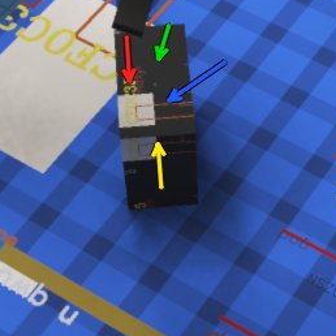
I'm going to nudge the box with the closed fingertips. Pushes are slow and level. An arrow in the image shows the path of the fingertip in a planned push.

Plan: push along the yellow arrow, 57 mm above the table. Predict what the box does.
It slides along with almost no turn.
